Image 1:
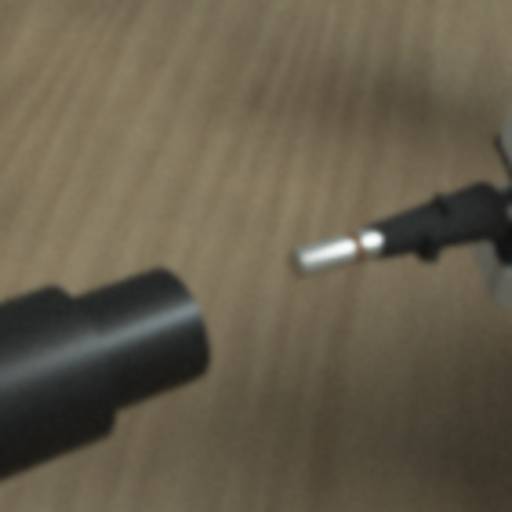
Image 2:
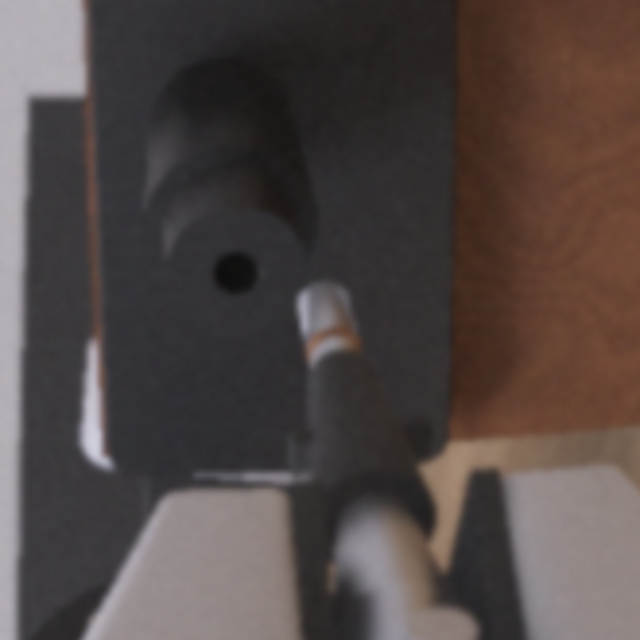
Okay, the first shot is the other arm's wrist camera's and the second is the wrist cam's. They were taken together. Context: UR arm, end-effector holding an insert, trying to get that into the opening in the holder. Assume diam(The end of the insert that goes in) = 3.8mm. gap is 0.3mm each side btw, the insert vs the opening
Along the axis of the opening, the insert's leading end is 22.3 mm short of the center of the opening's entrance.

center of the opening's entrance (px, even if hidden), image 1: (176,323)
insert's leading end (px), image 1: (295,264)
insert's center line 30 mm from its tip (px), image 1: (486,210)
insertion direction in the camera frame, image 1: [-0.89, 0.27, -0.36]
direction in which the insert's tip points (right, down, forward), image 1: [-0.92, 0.21, -0.32]
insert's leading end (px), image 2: (323,302)
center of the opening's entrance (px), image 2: (236,273)
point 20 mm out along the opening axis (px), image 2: (246,365)
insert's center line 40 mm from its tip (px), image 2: (396,619)
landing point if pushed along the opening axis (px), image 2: (301,206)
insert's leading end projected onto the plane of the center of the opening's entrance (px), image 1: (141,322)
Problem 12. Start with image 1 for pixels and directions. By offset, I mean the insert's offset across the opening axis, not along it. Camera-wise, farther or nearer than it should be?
Farther
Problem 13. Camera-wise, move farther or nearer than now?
Nearer
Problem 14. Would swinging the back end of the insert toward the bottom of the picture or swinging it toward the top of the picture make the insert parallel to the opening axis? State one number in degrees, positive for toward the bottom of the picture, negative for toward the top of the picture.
-4.1
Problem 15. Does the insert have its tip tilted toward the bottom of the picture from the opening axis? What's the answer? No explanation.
no
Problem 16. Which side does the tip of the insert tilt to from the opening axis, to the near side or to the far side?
far side
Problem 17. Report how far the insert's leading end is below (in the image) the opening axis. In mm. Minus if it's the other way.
-1.5
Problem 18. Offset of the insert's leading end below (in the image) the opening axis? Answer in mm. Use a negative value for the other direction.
-1.5
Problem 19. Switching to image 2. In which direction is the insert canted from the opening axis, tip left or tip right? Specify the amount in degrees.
left, 0.3°
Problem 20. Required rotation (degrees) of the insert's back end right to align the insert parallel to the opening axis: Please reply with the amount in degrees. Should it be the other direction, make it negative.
-0.3
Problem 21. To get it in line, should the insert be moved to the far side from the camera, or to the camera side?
To the far side from the camera, 5.5 mm.
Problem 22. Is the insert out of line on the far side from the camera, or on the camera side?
On the camera side, 5.5 mm.
